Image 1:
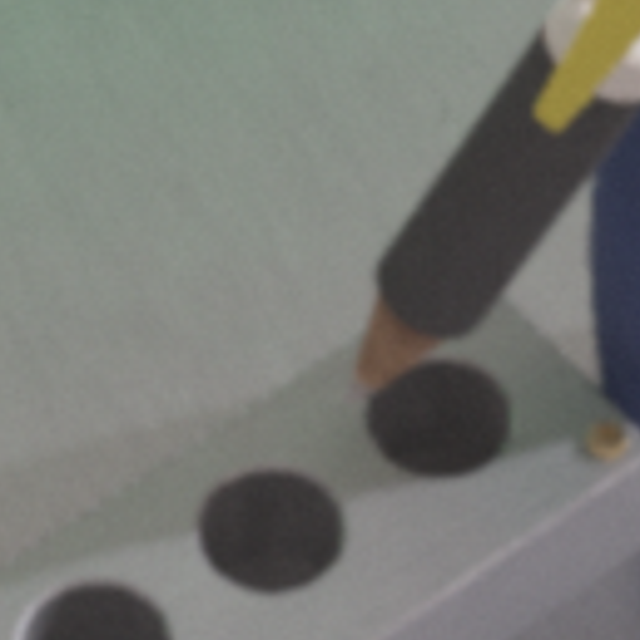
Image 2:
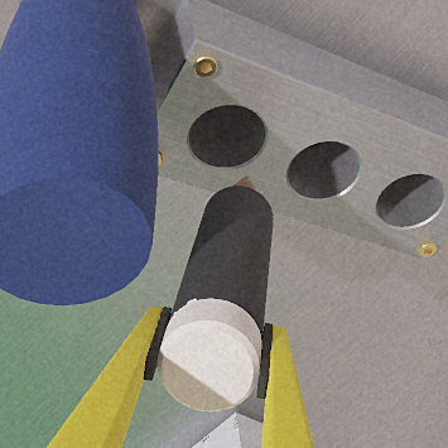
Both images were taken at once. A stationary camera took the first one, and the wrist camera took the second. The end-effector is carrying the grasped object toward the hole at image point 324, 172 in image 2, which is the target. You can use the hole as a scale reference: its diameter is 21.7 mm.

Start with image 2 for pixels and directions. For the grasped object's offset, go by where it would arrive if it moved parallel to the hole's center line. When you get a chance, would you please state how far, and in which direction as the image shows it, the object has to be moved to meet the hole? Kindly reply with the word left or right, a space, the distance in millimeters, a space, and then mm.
right 22.3 mm
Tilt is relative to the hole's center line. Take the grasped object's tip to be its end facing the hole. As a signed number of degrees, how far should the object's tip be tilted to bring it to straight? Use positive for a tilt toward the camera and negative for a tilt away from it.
+23°
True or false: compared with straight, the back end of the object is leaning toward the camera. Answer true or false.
true
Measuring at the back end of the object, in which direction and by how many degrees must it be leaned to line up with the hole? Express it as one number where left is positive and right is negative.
-6°
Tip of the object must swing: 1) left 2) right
1
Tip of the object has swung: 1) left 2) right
2
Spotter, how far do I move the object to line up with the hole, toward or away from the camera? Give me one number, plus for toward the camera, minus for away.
-8.3 mm
